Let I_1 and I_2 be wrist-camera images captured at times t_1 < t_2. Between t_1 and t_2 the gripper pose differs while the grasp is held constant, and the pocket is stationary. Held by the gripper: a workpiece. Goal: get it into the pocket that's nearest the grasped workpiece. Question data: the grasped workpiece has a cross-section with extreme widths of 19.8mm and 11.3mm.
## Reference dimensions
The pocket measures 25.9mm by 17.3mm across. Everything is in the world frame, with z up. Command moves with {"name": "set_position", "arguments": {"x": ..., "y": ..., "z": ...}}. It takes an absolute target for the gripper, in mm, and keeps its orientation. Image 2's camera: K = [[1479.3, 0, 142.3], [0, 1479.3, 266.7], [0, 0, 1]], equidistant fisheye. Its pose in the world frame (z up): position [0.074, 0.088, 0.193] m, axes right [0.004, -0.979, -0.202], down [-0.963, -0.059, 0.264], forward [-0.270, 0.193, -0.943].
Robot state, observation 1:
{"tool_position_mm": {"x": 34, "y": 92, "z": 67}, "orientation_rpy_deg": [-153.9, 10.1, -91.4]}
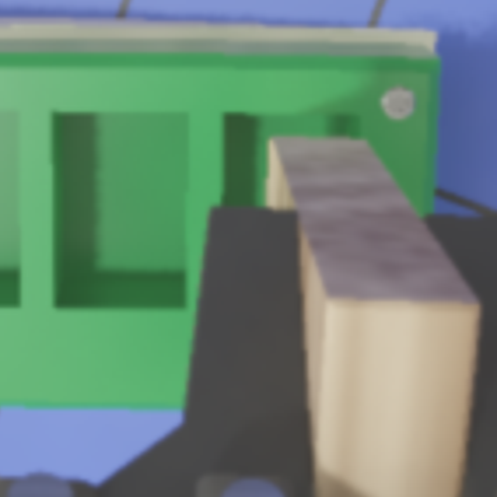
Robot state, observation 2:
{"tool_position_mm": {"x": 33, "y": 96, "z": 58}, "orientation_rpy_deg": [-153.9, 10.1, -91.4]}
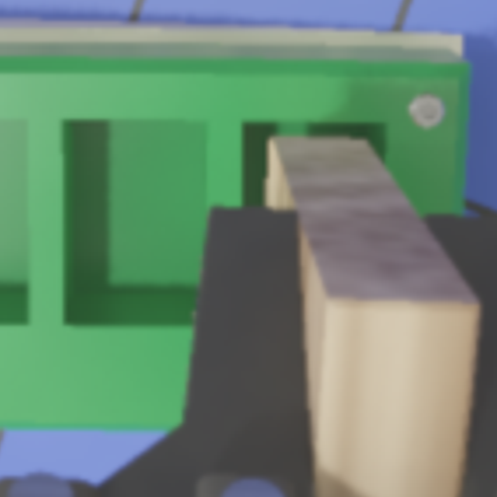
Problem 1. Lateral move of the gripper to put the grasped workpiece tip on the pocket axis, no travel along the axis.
{"name": "set_position", "arguments": {"x": 32, "y": 96, "z": 58}}

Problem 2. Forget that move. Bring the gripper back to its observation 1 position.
{"name": "set_position", "arguments": {"x": 34, "y": 92, "z": 67}}

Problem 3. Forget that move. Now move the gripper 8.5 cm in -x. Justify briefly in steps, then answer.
Now at {"x": 33, "y": 96, "z": 58}
Move by {"x": -85, "y": 0, "z": 0}
x: 33 - 85 = -52
y: 96 + 0 = 96
z: 58 + 0 = 58
Final answer: {"name": "set_position", "arguments": {"x": -52, "y": 96, "z": 58}}
